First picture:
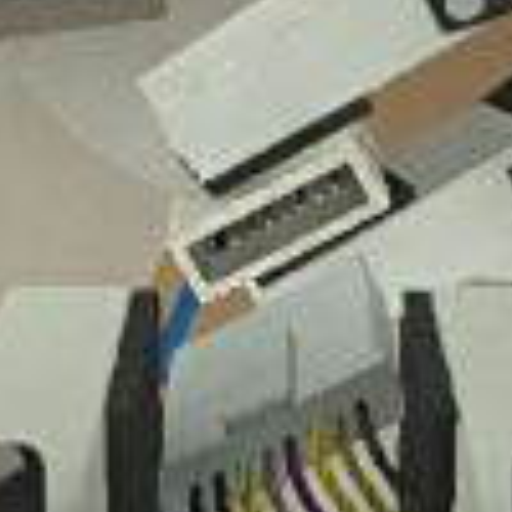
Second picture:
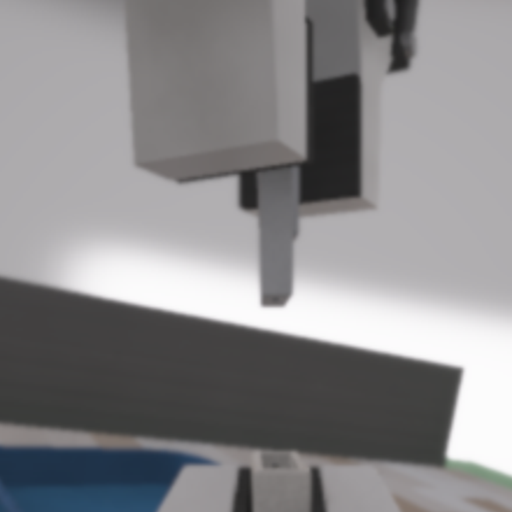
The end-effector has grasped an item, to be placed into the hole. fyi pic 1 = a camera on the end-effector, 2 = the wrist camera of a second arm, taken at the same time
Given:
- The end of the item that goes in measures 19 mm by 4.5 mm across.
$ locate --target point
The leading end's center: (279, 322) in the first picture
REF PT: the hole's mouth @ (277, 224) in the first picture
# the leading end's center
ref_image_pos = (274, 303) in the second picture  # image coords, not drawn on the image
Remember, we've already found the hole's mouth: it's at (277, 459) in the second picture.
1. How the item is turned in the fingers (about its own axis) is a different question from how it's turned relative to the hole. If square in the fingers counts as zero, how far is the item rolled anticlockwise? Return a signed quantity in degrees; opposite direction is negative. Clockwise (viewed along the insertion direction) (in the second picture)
+29
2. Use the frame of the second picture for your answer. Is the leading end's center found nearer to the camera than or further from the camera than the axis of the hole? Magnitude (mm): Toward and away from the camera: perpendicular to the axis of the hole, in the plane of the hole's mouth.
0.1 mm nearer
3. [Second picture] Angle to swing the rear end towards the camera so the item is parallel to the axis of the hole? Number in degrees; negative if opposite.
0
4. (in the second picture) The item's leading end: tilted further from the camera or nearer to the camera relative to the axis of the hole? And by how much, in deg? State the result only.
0°
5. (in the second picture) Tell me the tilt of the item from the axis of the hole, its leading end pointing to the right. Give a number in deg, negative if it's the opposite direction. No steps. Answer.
0
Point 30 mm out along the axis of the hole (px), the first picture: (277, 346)
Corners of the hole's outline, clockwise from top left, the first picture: (183, 247), (348, 160), (371, 201), (207, 287)
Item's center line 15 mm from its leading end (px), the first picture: (278, 399)
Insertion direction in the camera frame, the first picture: [-0.02, -0.27, 0.96]
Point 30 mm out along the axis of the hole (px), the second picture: (275, 270)
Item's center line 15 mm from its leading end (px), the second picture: (274, 208)
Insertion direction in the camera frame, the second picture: [0.01, 1.00, 0.01]
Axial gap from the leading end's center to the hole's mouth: 24.8 mm
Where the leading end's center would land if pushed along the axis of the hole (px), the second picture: (276, 459)
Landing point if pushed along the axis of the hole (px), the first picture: (278, 225)
